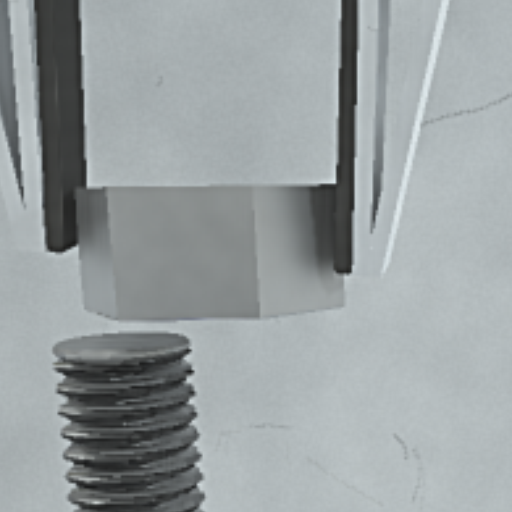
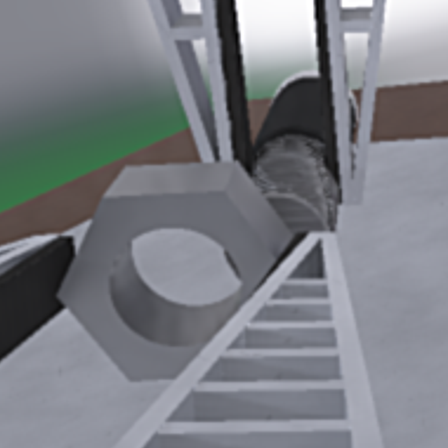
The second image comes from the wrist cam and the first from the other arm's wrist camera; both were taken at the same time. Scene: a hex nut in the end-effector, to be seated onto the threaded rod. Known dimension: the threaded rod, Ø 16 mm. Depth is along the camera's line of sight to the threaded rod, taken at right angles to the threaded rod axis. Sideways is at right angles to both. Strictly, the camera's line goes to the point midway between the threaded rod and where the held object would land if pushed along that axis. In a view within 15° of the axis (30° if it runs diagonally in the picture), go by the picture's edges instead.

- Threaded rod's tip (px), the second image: (277, 244)
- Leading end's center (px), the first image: (214, 309)
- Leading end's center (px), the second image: (193, 251)
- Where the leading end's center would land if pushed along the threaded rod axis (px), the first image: (217, 340)
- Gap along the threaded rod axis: 4 mm
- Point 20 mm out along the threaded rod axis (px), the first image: (104, 160)
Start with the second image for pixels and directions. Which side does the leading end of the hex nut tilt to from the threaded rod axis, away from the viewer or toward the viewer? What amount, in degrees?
Toward, 2°
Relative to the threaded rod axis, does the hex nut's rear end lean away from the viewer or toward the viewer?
Away
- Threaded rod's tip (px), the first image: (121, 340)
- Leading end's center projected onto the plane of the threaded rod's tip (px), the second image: (197, 243)
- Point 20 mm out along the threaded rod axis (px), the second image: (263, 295)
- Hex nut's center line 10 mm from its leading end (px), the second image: (180, 278)
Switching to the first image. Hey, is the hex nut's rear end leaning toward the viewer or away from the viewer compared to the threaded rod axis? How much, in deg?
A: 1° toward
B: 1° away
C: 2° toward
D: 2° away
D
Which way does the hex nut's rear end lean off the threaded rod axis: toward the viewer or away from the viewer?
Away
